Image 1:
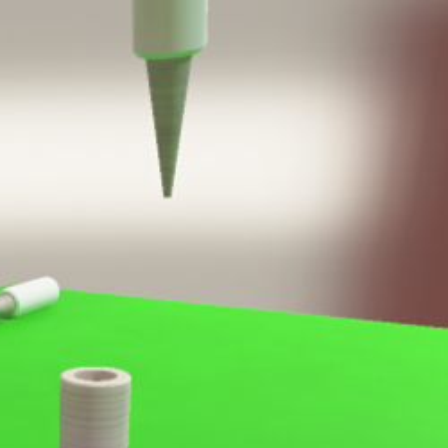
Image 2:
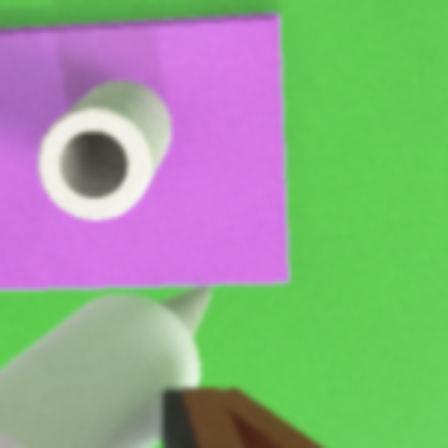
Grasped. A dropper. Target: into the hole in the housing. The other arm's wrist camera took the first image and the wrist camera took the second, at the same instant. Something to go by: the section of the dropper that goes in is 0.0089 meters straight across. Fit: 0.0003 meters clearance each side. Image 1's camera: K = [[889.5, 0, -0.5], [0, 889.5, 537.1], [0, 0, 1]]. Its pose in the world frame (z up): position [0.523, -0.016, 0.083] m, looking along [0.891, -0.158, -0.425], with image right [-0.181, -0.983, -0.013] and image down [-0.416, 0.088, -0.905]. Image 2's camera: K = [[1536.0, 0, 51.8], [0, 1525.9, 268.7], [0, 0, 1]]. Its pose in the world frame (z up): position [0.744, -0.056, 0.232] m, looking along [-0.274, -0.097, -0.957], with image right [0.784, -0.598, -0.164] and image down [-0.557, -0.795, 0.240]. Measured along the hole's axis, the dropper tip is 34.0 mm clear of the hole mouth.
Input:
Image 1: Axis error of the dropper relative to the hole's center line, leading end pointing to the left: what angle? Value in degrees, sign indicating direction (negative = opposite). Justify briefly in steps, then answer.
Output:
Leading end at (167, 197)
30 mm back along its center line: (169, 30)
If it were straight, that would be at (178, 29)
The difference has a component of 9.7 px to the left
At about 5.38 px/mm, that's 9.7 / 5.38 = 1.8 mm
Its rear end leans asin(1.8 / 30) = 3° that way, so its leading end points to the right
=> -3

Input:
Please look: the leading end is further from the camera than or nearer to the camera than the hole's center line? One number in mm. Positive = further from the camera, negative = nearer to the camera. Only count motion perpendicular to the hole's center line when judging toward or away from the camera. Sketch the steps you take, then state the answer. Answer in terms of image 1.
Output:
Image 1: leading end at (167, 197), hole at (95, 375)
Image 2: leading end at (203, 293), hole at (93, 164)
Let g be the gap along the axis, d the offset away from image 1's camera, and s the offset to the right in image 1
s ≈ 13.0 mm
In image 1 it looks 36.3 mm out along the axis: 0.97 g + 0.26 d - 0.01 s = 36.3
In image 2 it looks 3.7 mm out along the axis: 0.22 g - 0.81 d + 0.54 s = 3.7
Solving: g = 34.0 mm, d = 13.3 mm
=> 13.3

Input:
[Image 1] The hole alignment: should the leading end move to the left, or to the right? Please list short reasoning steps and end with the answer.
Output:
Leading end at (167, 197), hole at (95, 375)
Gap along the axis ≈ 34.0 mm
Pushed straight in, it lands at (157, 361)
Its miss has a component of 60.9 px to the right
Scale that way ≈ 4.67 px/mm
Offset = 60.9 / 4.67 = 13.0 mm
=> Left

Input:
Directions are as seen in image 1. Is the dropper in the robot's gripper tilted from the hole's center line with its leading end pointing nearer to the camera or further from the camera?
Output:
Further

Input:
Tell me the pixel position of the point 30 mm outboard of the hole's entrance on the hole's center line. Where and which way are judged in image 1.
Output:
(100, 224)

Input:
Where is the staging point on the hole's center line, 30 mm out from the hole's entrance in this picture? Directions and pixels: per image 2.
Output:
(56, 210)

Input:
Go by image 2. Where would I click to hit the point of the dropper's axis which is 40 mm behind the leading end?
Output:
(83, 406)

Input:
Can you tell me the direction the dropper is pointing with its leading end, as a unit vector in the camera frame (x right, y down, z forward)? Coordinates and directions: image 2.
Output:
[0.35, -0.23, 0.91]

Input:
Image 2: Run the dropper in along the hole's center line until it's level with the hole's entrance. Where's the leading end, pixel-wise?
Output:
(221, 227)
